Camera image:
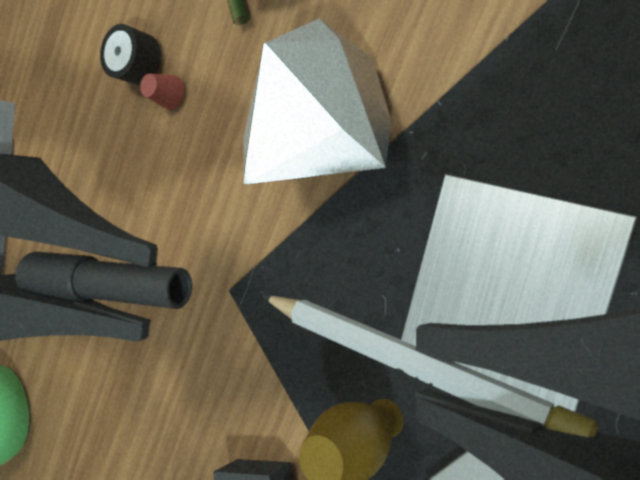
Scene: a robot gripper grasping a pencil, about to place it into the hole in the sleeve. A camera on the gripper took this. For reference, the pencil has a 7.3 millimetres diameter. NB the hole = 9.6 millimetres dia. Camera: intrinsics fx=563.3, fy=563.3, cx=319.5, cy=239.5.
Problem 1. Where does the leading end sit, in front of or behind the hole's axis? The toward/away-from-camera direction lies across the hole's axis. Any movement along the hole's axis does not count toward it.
Behind

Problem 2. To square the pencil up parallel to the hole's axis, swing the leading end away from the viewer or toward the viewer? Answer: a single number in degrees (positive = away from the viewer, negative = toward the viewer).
-9

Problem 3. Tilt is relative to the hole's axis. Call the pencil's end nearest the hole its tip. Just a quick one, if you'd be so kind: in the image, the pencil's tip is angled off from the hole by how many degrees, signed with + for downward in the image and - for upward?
-14°

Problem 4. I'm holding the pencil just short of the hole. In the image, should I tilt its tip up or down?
Down

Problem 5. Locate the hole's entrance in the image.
x=180, y=288

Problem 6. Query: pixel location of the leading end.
x=263, y=295

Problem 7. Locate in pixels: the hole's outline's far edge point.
x=189, y=289

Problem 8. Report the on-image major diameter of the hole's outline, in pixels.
31

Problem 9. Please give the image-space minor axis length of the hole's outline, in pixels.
19

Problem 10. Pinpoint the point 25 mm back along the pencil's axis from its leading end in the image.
x=329, y=324

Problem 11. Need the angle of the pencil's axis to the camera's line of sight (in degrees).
52

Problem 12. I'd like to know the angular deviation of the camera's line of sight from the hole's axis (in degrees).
51

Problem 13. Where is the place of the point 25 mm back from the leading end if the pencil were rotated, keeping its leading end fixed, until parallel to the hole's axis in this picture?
x=339, y=303

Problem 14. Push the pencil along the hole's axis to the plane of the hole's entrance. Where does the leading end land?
x=188, y=287
